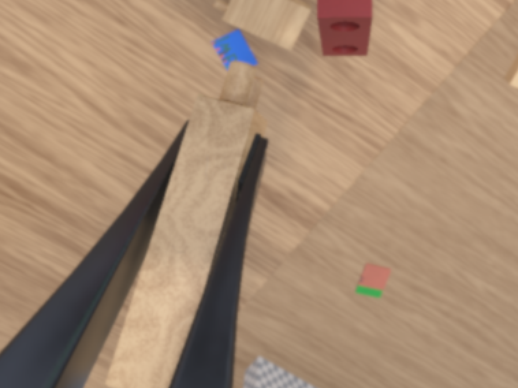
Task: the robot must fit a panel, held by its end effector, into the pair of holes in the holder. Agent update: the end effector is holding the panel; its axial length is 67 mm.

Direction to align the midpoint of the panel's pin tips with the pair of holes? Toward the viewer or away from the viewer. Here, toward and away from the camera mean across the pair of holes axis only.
Toward
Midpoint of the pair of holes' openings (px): (344, 38)
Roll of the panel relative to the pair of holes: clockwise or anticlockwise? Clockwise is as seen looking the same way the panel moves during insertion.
Clockwise
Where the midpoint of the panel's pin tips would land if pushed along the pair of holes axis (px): (250, 40)
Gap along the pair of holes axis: 8.4 mm
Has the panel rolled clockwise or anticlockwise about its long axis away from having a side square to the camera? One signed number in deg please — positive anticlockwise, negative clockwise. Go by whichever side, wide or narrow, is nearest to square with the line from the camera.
+9.2
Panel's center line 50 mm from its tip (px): (188, 277)
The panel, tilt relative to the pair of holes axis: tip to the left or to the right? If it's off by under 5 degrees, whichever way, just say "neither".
Right
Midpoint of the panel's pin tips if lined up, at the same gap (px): (345, 69)
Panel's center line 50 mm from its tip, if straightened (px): (235, 286)
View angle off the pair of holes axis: 71.8 degrees
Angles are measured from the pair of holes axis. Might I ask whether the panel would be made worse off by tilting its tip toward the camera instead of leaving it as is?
Yes
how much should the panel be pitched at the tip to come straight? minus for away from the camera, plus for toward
-4.9°
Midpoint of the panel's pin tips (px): (248, 71)
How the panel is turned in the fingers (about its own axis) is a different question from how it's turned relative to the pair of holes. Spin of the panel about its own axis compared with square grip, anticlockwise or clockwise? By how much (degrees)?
0.0 degrees
